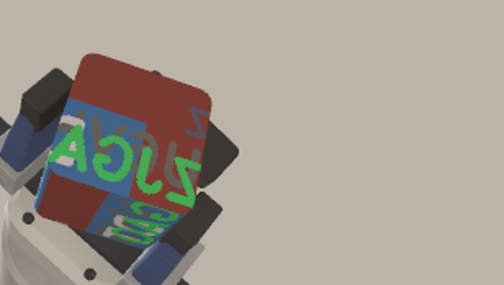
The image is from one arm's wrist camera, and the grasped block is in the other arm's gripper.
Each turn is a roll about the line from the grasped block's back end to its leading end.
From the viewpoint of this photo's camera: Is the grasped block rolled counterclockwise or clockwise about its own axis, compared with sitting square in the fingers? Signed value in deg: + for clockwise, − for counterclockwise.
-26
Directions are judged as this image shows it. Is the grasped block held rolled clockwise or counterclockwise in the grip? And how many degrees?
26° counterclockwise
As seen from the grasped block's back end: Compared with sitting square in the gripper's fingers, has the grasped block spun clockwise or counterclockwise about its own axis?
Clockwise
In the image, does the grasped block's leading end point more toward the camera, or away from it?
Toward
